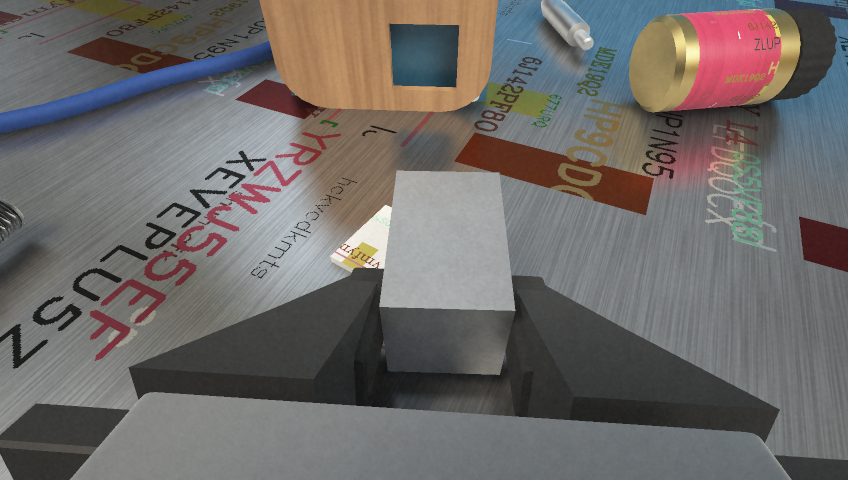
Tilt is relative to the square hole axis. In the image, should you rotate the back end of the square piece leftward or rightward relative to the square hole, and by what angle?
Leftward, 2°
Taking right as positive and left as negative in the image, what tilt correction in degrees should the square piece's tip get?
2°
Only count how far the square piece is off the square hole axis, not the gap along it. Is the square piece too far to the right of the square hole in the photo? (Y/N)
Y
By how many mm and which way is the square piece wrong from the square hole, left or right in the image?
10.8 mm right
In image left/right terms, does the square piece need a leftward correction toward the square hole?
Yes
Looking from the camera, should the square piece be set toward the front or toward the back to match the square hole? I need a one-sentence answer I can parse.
It should be set toward the front.
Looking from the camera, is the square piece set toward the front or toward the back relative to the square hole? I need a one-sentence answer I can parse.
It is set toward the back.
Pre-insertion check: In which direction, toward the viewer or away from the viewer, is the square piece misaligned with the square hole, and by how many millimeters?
Away from the viewer, 2.3 mm
